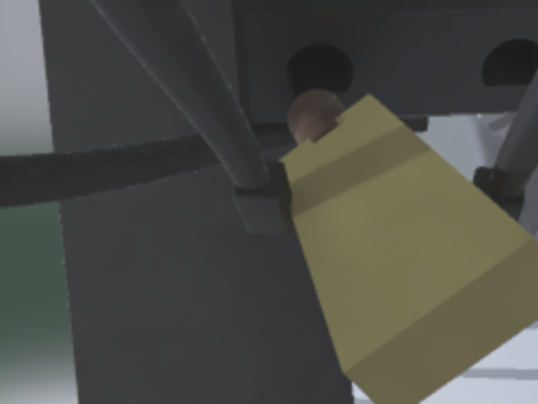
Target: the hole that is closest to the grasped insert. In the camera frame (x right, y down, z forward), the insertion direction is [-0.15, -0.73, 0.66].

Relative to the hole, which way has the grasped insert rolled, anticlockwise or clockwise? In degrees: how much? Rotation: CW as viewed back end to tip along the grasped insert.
anticlockwise, 31°

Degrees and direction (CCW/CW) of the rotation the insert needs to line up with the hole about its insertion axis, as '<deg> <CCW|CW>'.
31 CW

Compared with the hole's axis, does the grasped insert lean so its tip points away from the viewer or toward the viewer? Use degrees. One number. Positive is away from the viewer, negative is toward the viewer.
8

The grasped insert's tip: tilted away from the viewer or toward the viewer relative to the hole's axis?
away

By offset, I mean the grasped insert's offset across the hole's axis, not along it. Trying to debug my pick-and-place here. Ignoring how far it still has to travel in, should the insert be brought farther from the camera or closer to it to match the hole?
Closer

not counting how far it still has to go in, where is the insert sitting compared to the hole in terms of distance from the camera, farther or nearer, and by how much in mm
farther, 8 mm

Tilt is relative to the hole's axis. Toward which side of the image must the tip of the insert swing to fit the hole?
Right

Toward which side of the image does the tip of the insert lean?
Left
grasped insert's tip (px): (314, 115)
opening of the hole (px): (319, 74)
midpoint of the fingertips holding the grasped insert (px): (379, 220)
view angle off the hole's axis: 34°
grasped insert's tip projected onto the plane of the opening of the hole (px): (313, 105)
